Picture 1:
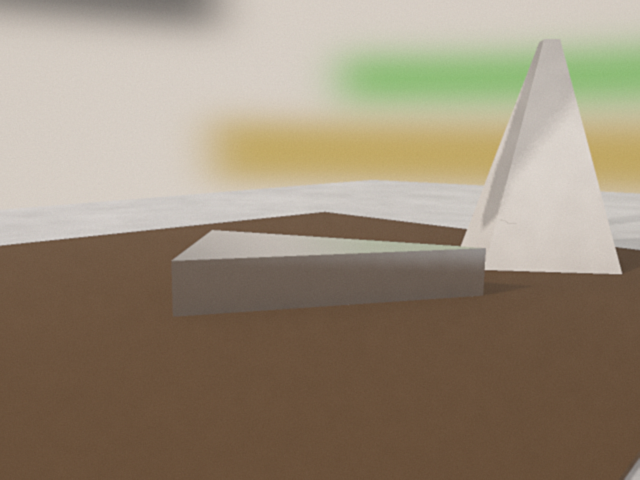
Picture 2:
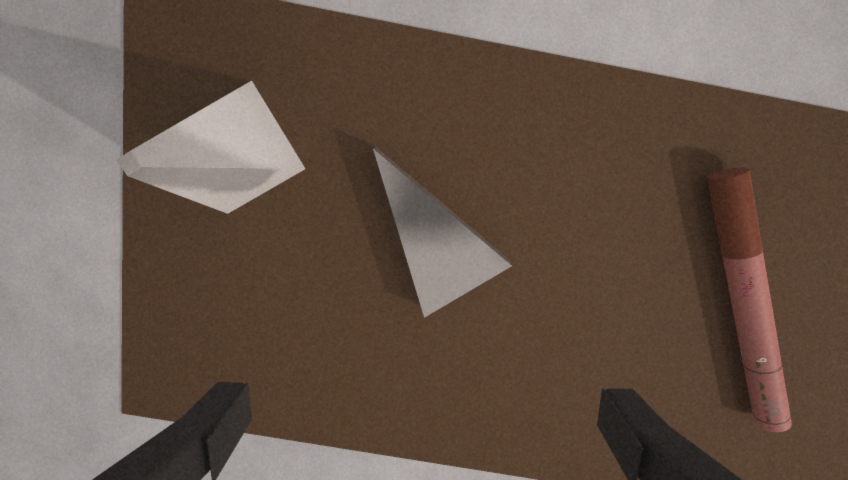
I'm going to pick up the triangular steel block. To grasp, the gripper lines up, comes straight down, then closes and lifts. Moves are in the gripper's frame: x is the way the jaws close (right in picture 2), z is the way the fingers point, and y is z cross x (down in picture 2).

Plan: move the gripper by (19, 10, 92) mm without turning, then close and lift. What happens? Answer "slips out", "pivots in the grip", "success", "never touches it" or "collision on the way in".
slips out

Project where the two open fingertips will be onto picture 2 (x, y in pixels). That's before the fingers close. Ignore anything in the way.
(361, 308) and (564, 311)

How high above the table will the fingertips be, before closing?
7 mm

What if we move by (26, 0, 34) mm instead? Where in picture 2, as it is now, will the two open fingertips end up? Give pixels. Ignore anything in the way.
(357, 346) and (635, 350)
